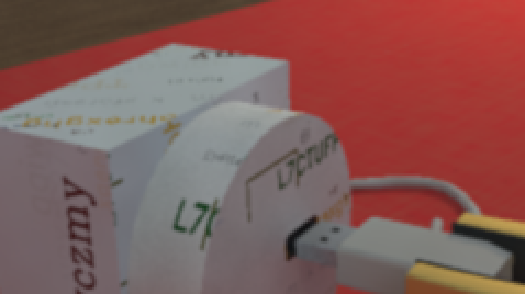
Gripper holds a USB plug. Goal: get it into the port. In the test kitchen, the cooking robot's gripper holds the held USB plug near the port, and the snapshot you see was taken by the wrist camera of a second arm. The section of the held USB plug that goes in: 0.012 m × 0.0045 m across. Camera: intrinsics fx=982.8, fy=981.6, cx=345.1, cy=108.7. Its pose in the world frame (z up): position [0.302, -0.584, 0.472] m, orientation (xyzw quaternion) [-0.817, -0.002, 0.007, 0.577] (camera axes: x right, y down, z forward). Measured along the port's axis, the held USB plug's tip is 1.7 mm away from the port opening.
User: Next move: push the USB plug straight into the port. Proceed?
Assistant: Yes. It's lined up and straight, so slide it straight in.

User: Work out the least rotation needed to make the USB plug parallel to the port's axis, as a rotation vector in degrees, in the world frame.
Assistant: [0, 0, 0]

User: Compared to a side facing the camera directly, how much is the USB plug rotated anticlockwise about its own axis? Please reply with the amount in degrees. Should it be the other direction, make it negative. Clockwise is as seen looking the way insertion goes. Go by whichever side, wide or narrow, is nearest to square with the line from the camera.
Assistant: 31

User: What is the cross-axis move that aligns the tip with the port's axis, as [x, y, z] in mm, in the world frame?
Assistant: [0.0, -0.1, -0.1]

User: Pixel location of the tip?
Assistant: (308, 238)

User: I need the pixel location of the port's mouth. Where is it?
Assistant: (301, 237)

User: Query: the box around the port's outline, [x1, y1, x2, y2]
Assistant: [287, 216, 315, 258]

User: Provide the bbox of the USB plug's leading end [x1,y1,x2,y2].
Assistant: [294, 219, 321, 258]

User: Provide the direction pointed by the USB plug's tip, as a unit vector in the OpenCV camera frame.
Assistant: [-0.88, -0.15, 0.45]

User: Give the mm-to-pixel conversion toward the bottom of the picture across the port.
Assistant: 4.4

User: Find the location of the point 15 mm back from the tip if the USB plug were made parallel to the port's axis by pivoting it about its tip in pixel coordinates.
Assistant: (366, 252)

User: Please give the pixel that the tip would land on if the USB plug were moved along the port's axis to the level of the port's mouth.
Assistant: (302, 236)
